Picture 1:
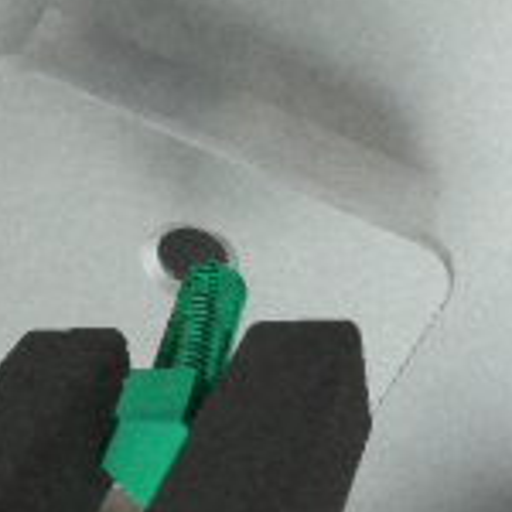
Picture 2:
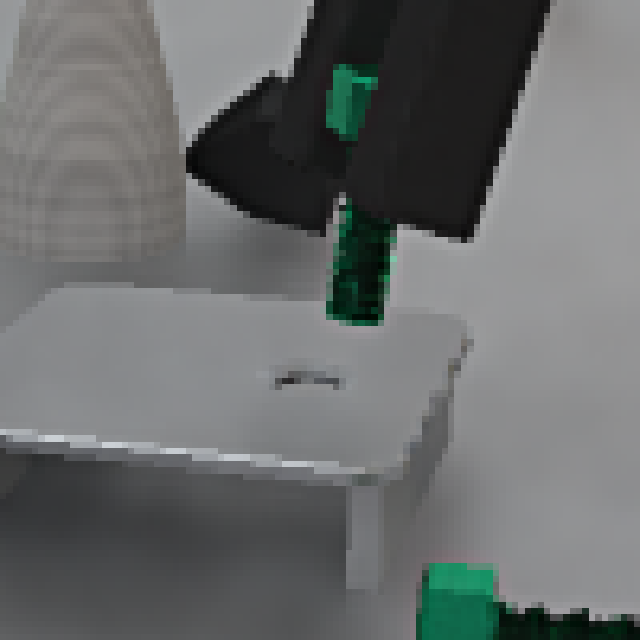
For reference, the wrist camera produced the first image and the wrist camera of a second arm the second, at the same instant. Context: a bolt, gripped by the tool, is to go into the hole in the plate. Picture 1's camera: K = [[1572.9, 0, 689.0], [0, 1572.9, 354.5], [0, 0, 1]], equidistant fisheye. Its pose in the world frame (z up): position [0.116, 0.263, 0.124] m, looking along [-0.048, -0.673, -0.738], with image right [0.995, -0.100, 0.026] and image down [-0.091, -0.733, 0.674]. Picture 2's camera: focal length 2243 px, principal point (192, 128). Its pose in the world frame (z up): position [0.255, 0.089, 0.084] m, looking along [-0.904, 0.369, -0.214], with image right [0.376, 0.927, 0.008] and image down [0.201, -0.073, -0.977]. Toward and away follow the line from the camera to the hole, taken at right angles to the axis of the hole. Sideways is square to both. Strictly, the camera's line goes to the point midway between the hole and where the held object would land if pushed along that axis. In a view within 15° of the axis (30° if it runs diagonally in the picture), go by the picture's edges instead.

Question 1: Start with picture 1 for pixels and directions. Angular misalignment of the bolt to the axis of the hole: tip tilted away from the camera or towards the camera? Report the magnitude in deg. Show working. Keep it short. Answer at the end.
If it were straight, the bolt would be seen about 42° from end-on
It's seen about 35° from end-on
Its tail end leans 42 - 35 = 7° towards the camera, so its tip points away from the camera
=> Away, 7 deg
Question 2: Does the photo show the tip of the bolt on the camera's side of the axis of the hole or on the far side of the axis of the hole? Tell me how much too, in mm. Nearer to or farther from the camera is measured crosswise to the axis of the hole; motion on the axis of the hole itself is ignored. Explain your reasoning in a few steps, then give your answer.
Picture 1: tip at (215, 288), hole at (190, 262)
Picture 2: tip at (354, 317), hole at (309, 377)
Let g be the gap along the axis, d the offset away from picture 1's camera, and s the offset to the right in picture 1
s ≈ 2.9 mm
In picture 1 it looks 1.4 mm out along the axis: 0.66 g + 0.75 d - 0.01 s = 1.4
In picture 2 it looks 5.8 mm out along the axis: 0.95 g + 0.03 d - 0.32 s = 5.8
Solving: g = 7.2 mm, d = -4.5 mm
=> Camera's side, 4.5 mm
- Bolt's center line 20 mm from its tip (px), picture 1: (169, 430)
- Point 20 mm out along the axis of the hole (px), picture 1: (141, 413)
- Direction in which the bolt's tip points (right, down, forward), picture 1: [-0.06, -0.58, 0.81]
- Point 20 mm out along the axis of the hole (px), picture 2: (313, 179)
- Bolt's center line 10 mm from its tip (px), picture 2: (369, 217)
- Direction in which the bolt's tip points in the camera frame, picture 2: [-0.13, 0.97, 0.22]
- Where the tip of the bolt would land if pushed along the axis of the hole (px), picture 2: (352, 389)
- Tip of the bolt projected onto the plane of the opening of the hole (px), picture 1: (231, 236)
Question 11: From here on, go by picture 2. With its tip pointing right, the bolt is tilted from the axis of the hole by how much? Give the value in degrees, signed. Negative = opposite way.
-7
